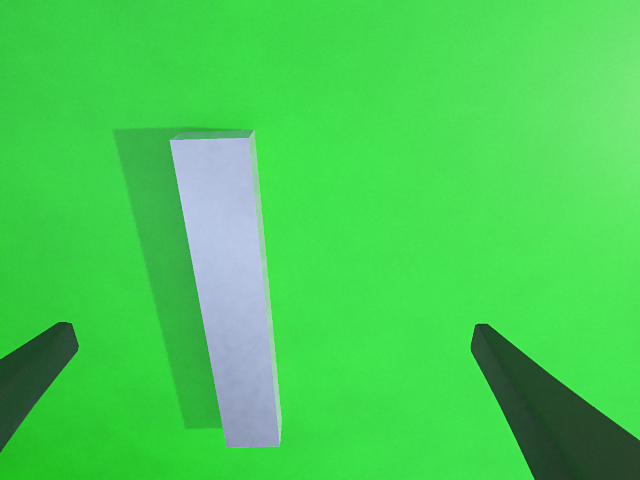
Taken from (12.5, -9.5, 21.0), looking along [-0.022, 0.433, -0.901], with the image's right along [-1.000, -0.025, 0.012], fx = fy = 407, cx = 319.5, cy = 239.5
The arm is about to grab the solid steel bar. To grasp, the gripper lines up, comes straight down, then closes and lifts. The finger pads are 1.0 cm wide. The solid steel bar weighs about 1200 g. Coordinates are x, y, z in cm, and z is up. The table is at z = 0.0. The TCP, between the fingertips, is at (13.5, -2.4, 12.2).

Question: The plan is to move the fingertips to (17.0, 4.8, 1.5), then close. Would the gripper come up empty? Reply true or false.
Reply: false
